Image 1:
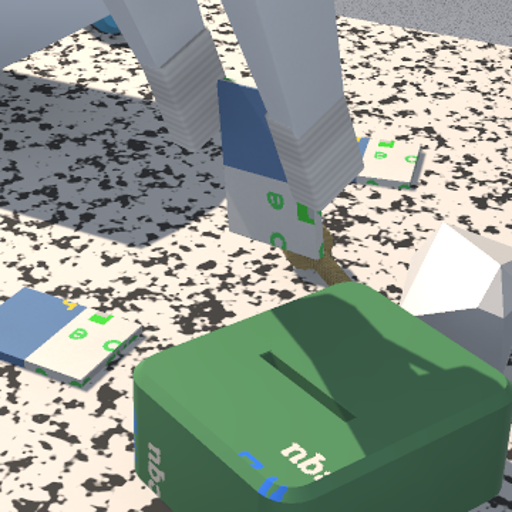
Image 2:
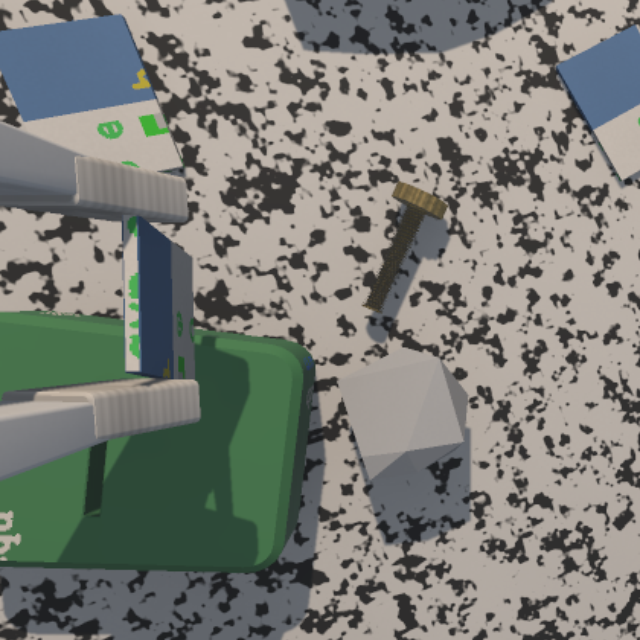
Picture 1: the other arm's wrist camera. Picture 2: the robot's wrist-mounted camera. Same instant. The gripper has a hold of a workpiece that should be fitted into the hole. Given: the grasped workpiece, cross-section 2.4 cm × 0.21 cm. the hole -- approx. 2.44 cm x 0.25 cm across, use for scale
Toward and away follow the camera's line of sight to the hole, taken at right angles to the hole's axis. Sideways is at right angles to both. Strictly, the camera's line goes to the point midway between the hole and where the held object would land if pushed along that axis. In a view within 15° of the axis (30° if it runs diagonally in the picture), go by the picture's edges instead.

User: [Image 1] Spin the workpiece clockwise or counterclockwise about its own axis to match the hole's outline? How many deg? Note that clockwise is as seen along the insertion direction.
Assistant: Clockwise, 8°
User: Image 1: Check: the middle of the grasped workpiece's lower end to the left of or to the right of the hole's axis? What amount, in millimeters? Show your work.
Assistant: Leading end at (275, 244), hole at (306, 384)
Gap along the axis ≈ 10.7 mm
Pushed straight in, it lands at (273, 290)
Its miss has a component of 38.1 px left
Scale that way ≈ 5.26 px/mm
Offset = 38.1 / 5.26 = 7.2 mm
Final answer: Left, 7.2 mm
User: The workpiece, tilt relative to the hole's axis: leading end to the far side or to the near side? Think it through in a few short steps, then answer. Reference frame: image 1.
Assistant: If it were straight, the workpiece would be seen about 60° from end-on
It's seen about 67° from end-on
Its back end leans 67 - 60 = 7° to the far side, so its leading end points to the near side
Final answer: Near side
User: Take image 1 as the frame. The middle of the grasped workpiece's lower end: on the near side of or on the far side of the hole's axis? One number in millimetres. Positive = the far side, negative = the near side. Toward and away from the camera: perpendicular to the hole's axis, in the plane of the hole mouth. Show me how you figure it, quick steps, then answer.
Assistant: Image 1: leading end at (275, 244), hole at (306, 384)
Image 2: leading end at (187, 320), hole at (97, 455)
Let g be the gap along the axis, d the offset away from image 1's camera, and s the offset to the right in image 1
s ≈ -7.3 mm
In image 1 it looks 27.0 mm out along the axis: 0.81 g + 0.58 d + 0.01 s = 27.0
In image 2 it looks -23.5 mm out along the axis: 0.34 g - 0.91 d - 0.24 s = -23.5
Solving: g = 10.7 mm, d = 31.7 mm
Final answer: 31.7
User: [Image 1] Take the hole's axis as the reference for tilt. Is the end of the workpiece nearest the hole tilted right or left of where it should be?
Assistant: right
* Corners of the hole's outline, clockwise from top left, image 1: (260, 355), (271, 351), (356, 416), (345, 421)
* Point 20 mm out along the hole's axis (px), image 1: (312, 290)
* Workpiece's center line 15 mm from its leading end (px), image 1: (270, 172)
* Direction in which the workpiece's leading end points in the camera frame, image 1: [0.08, 0.92, 0.39]
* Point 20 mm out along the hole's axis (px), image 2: (53, 476)
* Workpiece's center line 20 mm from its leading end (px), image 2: (155, 304)
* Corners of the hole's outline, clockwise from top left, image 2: (95, 393), (111, 394), (99, 516), (83, 516)
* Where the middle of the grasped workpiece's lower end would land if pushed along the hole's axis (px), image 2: (201, 319)
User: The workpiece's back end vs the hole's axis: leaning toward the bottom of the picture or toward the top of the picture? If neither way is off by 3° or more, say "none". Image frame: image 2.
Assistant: Up
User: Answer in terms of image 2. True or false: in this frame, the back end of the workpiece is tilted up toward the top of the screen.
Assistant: True
